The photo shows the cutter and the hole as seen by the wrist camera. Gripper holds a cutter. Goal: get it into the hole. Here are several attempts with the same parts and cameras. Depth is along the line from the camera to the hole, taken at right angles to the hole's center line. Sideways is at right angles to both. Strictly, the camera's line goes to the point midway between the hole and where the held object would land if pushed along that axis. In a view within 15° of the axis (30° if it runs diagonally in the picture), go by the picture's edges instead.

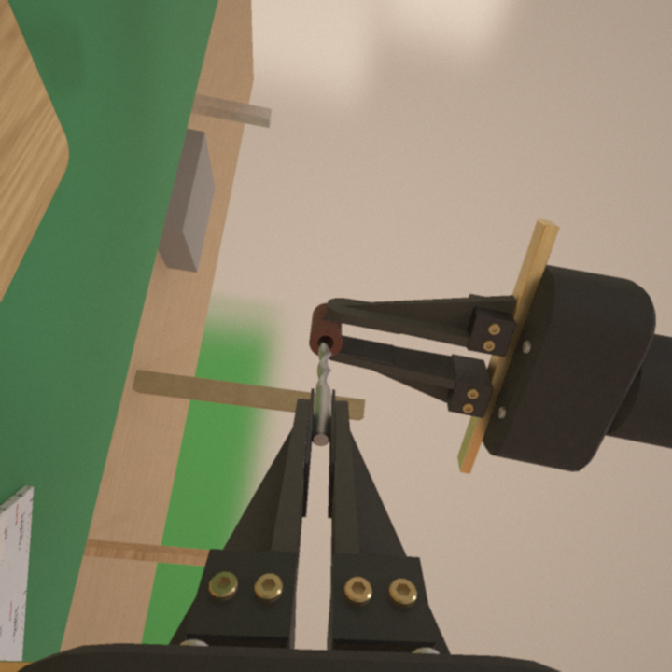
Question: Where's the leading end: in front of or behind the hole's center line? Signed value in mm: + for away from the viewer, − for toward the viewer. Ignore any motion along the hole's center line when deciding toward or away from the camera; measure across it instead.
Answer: 0.0

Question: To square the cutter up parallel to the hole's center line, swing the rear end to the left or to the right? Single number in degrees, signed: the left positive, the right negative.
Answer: 0

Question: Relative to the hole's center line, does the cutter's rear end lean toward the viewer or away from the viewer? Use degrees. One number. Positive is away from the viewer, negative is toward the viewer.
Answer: 0
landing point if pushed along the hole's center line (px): (325, 342)

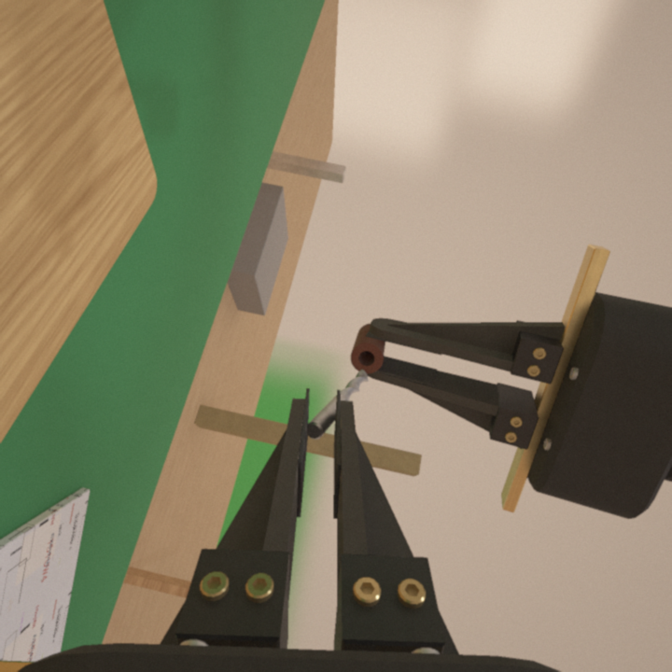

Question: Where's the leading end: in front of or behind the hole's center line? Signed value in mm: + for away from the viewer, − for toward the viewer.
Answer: 4.3

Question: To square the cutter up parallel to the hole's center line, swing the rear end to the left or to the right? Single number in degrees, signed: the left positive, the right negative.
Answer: -11

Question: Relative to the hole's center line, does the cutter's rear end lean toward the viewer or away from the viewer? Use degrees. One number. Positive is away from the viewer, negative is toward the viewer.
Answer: -5
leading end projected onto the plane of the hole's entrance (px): (366, 367)

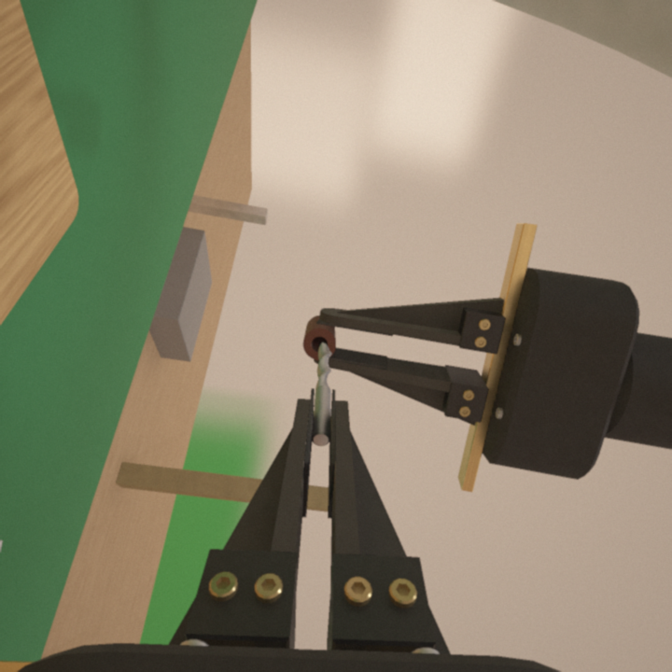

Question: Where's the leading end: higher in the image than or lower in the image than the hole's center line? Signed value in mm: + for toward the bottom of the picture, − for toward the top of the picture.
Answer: 0.0

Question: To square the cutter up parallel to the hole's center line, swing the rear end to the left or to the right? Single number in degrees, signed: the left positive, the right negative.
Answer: -1

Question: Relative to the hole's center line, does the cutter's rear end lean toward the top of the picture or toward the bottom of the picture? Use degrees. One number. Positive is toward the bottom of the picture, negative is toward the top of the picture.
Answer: 12
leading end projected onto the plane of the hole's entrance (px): (325, 344)

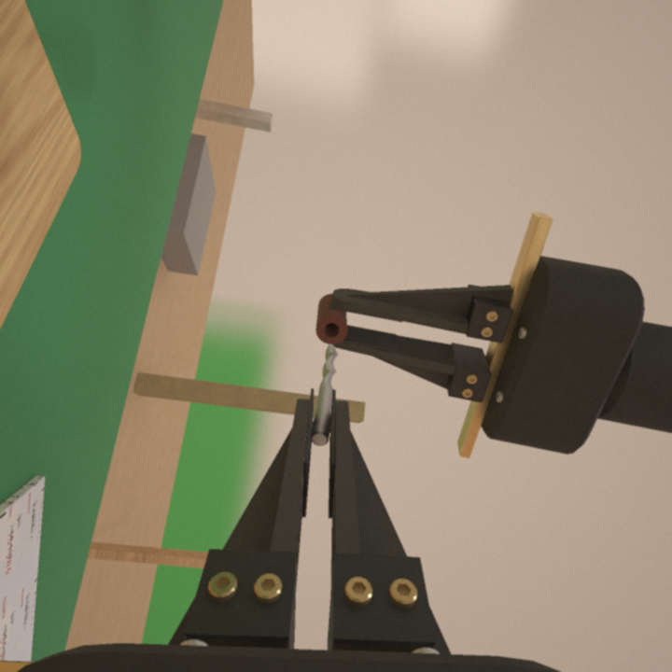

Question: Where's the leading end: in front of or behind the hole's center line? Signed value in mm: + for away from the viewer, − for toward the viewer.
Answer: 1.4

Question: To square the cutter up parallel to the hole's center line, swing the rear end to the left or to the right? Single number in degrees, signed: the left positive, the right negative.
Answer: -3
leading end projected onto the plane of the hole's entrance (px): (333, 332)

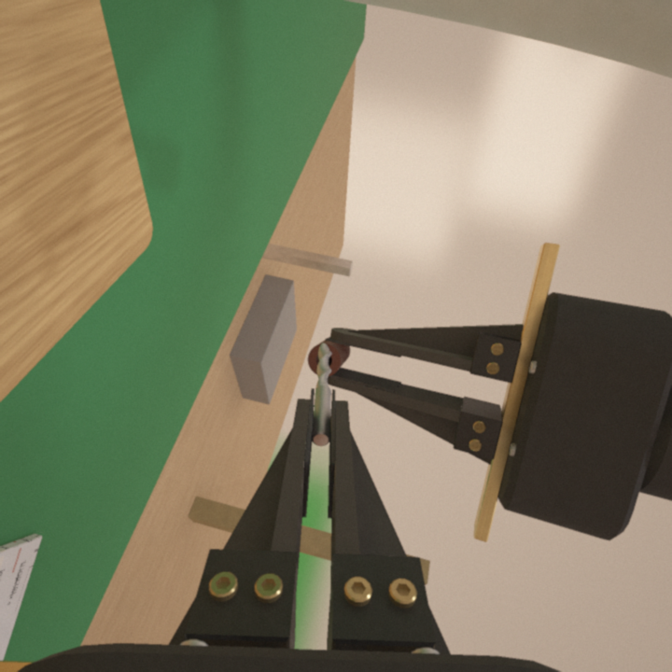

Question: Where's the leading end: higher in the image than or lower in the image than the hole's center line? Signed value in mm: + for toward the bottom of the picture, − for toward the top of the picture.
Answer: -5.7

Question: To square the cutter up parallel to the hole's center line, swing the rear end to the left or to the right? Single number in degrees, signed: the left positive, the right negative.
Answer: 9

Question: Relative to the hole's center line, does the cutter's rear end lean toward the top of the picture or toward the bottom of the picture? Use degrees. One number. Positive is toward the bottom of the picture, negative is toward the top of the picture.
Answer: 19
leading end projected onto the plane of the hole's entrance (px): (326, 347)

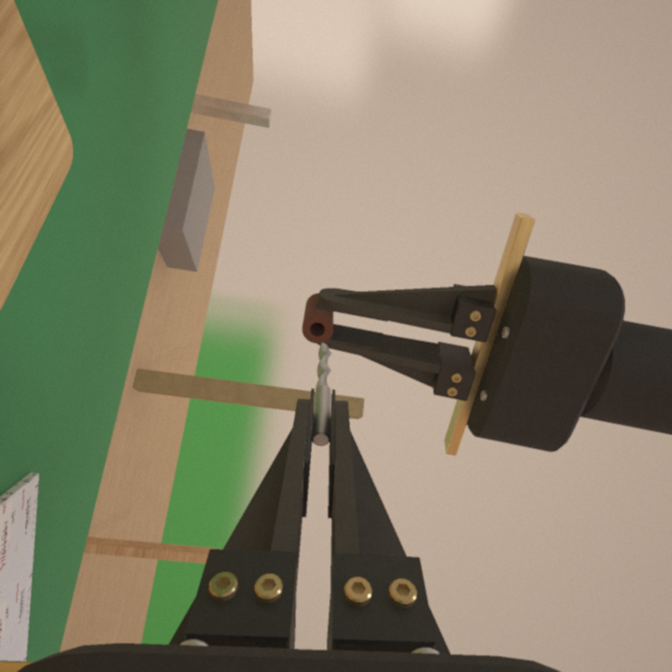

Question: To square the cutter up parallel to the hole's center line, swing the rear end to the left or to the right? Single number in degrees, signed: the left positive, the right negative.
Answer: 0

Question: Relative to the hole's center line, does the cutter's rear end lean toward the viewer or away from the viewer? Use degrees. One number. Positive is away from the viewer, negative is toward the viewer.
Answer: 0
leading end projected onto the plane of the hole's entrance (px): (326, 329)

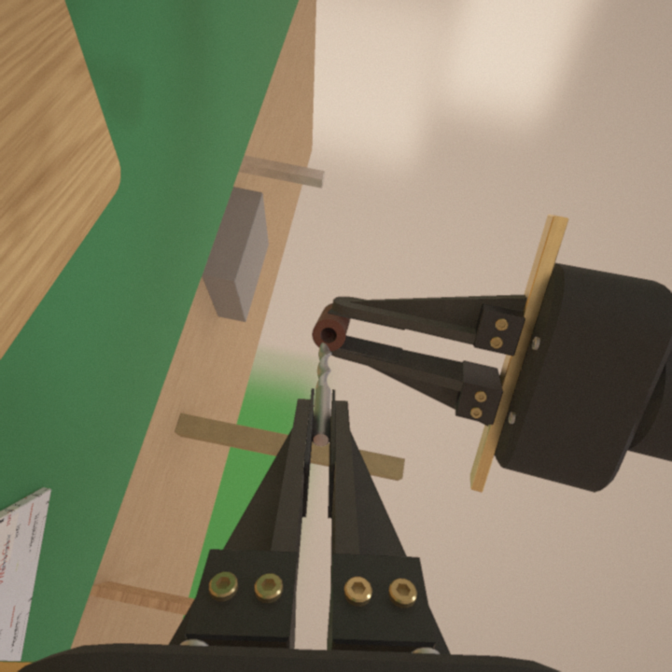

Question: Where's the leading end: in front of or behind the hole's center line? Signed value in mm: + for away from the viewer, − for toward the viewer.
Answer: 4.4

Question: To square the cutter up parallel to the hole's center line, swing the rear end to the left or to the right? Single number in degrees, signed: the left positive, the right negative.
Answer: 8

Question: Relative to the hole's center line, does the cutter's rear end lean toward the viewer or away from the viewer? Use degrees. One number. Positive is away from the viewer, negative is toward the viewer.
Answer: 5
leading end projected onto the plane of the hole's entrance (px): (326, 344)

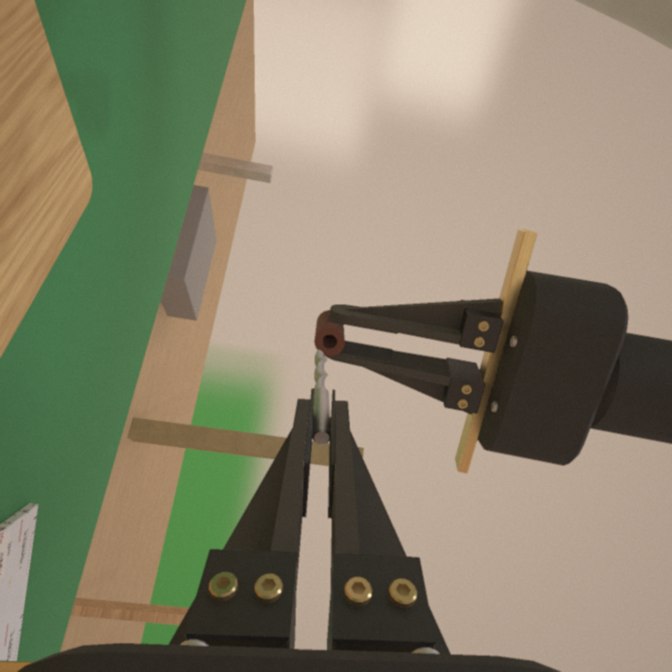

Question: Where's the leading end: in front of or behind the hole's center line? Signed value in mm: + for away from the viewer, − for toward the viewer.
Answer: -1.4

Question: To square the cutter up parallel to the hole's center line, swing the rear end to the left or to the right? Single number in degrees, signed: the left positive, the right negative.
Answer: 2

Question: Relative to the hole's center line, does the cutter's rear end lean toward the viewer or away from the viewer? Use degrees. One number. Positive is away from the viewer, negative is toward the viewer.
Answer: 3
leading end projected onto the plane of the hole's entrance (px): (322, 338)
